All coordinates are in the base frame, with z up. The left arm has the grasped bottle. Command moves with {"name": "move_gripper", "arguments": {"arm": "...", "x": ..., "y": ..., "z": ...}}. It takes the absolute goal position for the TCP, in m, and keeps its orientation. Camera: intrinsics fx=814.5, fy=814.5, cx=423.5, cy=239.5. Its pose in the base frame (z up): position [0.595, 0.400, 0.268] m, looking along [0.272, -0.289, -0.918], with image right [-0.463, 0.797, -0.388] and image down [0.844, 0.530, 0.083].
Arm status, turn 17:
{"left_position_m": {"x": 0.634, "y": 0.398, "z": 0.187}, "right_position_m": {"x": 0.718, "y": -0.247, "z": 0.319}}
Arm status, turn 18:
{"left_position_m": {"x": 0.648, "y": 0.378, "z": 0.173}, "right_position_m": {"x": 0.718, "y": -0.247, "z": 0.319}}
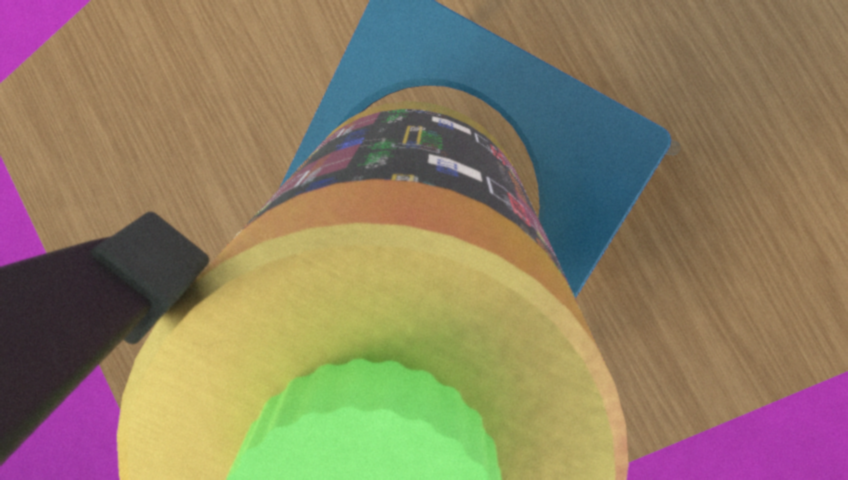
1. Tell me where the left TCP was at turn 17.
{"x": 0.634, "y": 0.398, "z": 0.187}
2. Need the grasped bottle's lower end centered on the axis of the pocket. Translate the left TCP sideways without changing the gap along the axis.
{"name": "move_gripper", "arguments": {"arm": "left", "x": 0.647, "y": 0.376, "z": 0.173}}
